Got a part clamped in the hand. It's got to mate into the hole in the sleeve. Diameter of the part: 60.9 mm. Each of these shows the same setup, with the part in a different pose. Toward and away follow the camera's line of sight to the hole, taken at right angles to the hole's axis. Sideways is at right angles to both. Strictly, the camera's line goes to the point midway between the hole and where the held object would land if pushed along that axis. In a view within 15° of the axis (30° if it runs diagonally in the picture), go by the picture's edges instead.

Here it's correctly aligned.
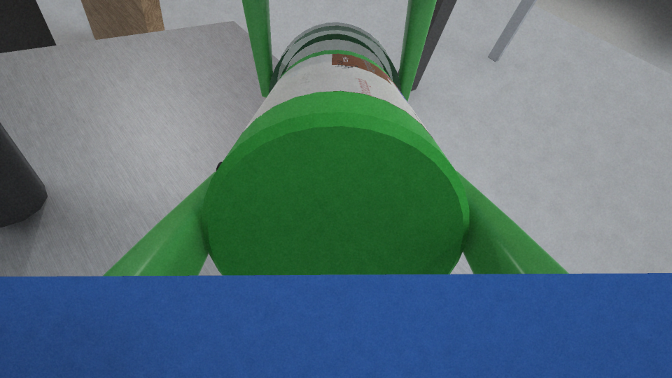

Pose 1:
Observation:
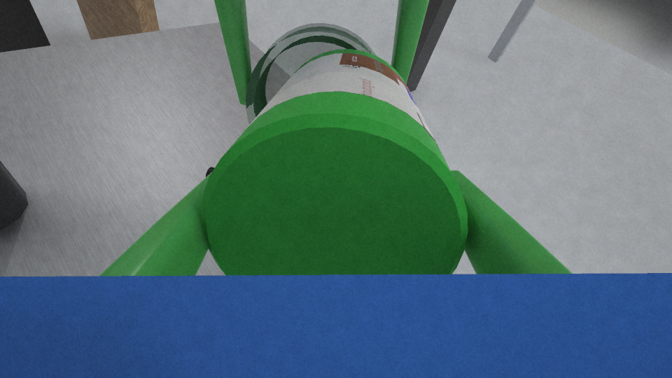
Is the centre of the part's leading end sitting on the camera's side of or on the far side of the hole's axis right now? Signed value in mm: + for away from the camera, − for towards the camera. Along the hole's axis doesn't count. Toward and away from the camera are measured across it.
0
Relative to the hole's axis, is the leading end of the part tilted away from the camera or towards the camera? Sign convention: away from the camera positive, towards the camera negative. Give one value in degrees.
0
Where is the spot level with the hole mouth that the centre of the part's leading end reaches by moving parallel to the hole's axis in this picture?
(345, 112)

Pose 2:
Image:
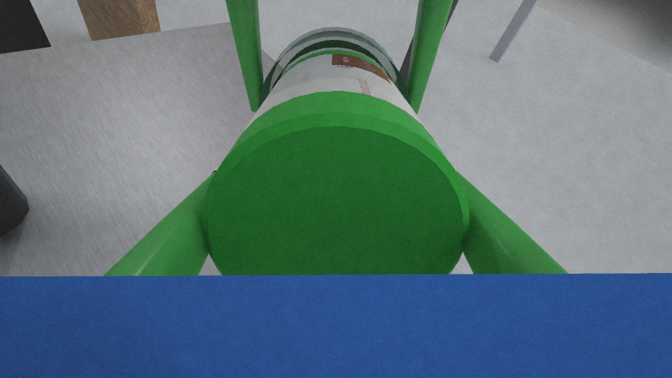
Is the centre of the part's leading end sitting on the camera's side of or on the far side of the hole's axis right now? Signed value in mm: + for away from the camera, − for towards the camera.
-1
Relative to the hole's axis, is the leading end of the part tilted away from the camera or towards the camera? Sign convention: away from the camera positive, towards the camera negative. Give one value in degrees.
0
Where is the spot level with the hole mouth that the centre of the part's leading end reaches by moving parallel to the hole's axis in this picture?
(335, 119)

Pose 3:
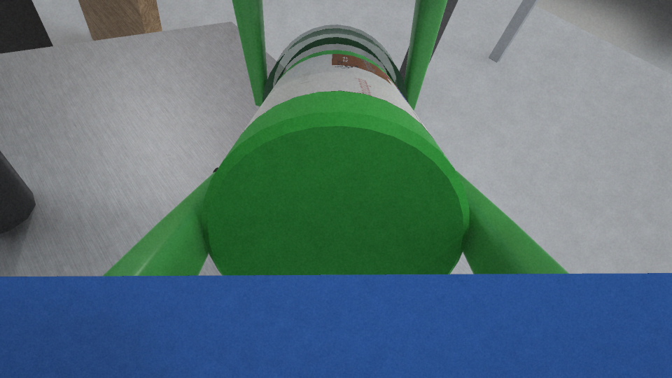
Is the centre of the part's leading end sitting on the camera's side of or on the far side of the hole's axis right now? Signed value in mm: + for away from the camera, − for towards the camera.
0
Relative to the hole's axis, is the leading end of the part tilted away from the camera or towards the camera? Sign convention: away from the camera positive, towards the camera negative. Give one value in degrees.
0
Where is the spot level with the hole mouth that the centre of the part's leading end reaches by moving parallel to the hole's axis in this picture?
(335, 113)

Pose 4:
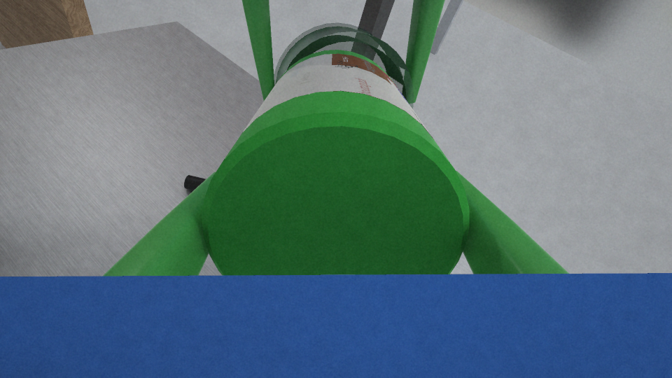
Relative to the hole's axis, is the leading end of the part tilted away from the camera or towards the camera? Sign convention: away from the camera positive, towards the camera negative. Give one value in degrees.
5
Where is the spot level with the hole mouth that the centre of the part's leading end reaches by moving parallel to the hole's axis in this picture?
(329, 110)
